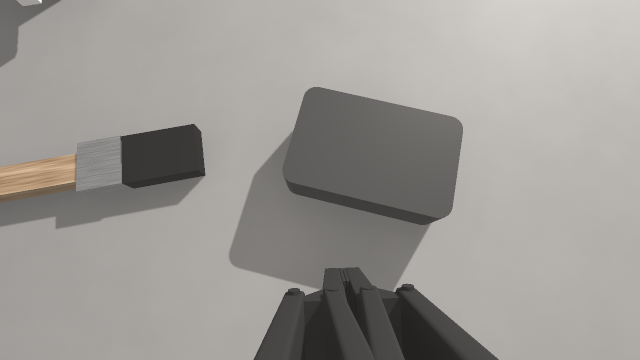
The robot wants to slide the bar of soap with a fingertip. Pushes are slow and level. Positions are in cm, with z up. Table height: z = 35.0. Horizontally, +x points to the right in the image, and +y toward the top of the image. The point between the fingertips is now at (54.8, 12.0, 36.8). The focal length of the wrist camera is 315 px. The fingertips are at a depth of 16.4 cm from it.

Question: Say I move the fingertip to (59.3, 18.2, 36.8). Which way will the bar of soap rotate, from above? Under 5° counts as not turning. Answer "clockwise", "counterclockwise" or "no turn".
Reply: counterclockwise

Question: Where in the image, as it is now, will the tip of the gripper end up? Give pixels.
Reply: (418, 175)

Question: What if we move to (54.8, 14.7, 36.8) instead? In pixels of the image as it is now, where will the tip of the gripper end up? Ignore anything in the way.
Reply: (341, 238)

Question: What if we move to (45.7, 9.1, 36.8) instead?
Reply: (160, 352)

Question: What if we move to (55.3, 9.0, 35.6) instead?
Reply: (350, 347)
